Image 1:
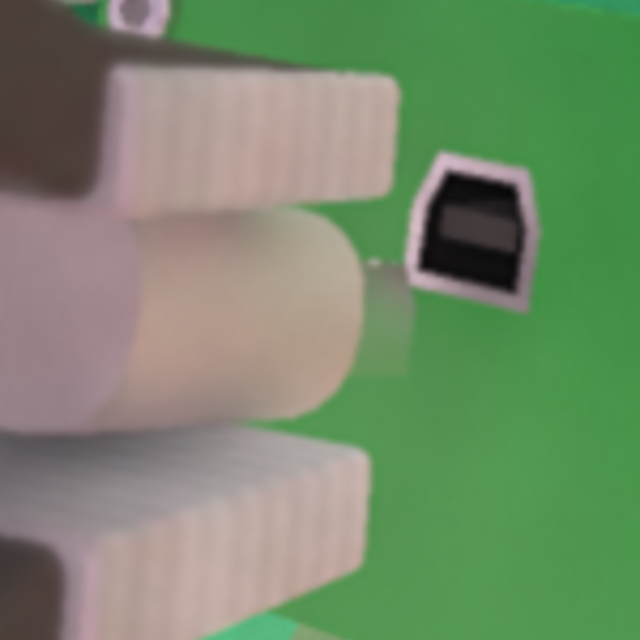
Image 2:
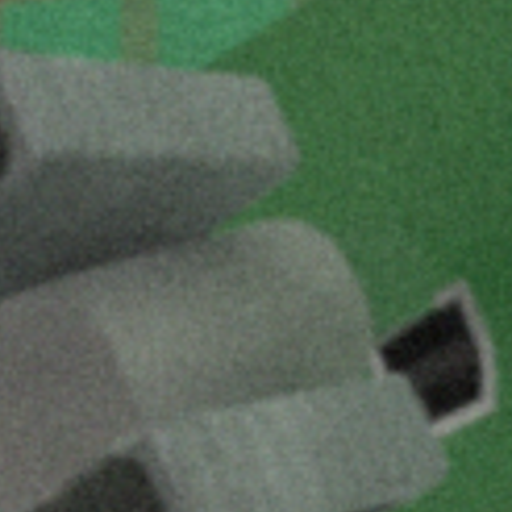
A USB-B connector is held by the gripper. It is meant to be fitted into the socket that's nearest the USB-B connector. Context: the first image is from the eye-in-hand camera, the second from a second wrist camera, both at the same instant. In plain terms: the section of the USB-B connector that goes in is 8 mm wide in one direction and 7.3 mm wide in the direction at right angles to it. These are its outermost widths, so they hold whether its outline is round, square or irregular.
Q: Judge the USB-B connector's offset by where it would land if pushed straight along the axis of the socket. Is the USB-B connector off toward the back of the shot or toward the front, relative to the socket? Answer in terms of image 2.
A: Toward the front
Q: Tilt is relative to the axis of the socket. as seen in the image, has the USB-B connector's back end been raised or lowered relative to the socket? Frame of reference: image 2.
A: it's been lowered.
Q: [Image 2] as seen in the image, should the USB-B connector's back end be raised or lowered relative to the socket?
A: it should be raised.
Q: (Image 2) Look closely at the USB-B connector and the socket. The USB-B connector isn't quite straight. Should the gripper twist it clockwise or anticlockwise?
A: clockwise
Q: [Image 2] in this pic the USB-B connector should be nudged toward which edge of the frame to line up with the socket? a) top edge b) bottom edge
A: b
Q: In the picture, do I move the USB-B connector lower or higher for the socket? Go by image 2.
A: Move it lower in the picture.
